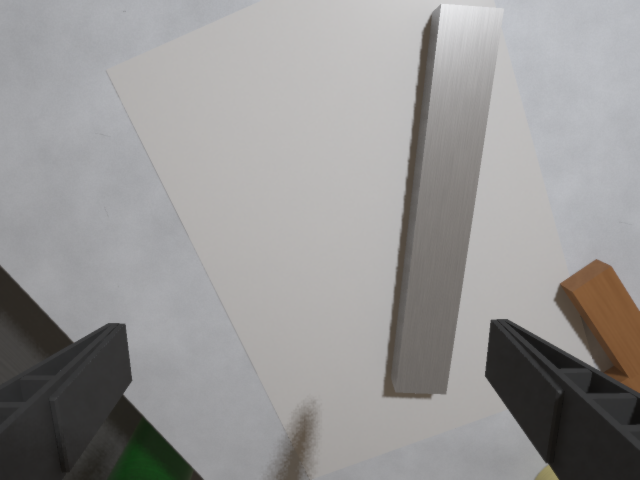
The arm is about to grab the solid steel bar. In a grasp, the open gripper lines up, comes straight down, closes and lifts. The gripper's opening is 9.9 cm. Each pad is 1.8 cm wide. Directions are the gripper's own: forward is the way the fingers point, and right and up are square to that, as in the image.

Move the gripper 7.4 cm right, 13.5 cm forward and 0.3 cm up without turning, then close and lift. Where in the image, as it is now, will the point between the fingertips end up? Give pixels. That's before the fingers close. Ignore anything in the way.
(439, 228)

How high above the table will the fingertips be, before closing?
0.8 cm

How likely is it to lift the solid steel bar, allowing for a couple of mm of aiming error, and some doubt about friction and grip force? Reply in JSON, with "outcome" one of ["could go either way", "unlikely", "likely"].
{"outcome": "likely"}
